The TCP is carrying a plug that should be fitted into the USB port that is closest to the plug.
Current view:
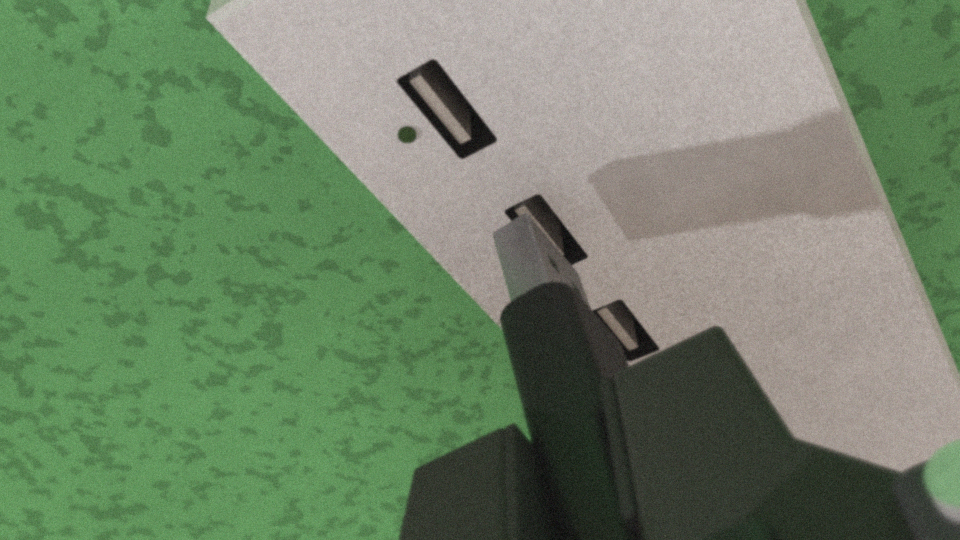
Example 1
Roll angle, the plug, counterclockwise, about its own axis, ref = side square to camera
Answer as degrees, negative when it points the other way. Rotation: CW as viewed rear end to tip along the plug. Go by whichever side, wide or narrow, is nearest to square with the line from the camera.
+17

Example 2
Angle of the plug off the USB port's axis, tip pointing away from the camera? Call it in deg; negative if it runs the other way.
+2

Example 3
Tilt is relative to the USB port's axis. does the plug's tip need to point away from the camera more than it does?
no

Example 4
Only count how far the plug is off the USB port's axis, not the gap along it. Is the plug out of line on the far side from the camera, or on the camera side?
On the camera side, 3.2 mm.

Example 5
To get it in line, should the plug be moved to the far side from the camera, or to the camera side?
To the far side from the camera, 3.2 mm.

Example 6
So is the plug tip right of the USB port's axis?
no

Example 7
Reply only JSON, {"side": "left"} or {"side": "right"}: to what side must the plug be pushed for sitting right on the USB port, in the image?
{"side": "right"}

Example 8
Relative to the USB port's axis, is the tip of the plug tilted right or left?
left

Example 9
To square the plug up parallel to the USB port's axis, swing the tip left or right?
right
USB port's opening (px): [547, 234]
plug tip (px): [536, 253]
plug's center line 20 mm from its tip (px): [580, 390]
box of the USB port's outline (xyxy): [502, 192, 589, 273]
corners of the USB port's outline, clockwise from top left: [502, 210], [539, 192], [589, 257], [554, 273]
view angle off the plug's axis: 43°
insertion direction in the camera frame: [-0.04, -0.71, 0.70]
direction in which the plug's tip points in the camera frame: [-0.17, -0.67, 0.73]
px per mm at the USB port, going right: 8.5
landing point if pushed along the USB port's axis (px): [532, 216]
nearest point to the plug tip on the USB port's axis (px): [551, 271]
